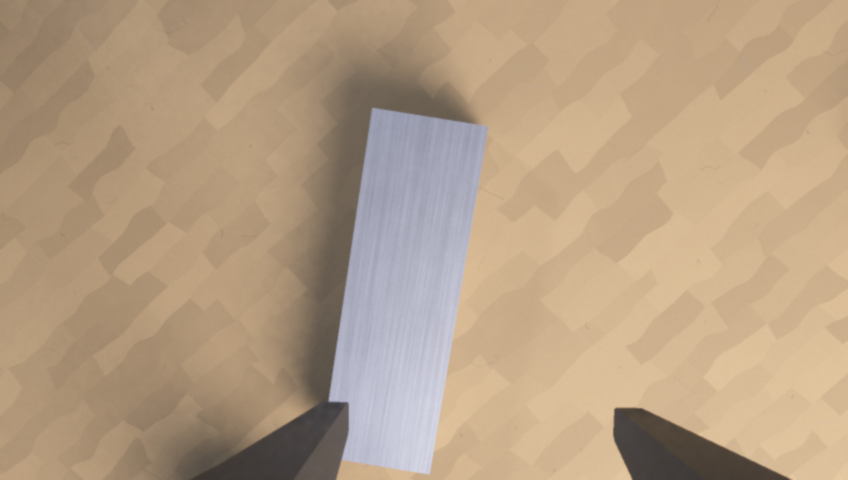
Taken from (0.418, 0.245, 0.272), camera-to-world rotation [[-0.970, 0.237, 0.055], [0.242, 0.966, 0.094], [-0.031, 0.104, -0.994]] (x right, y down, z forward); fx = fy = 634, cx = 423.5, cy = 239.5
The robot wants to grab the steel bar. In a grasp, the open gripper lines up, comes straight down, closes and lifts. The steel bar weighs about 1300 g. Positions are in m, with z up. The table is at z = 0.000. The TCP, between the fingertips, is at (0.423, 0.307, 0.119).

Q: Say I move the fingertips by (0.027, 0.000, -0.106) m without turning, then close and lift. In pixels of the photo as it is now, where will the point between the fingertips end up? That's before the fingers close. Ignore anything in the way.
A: (402, 337)

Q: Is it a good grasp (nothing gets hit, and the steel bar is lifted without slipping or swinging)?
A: No

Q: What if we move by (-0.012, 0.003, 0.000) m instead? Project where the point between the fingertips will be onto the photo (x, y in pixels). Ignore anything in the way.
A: (528, 421)

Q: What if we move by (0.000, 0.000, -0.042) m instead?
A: (472, 368)
